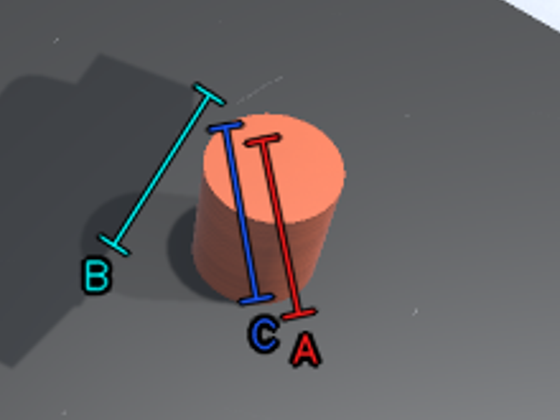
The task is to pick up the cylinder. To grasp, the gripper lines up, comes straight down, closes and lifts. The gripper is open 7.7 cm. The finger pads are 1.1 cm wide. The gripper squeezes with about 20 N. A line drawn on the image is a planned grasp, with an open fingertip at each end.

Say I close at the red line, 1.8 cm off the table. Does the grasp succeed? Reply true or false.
true
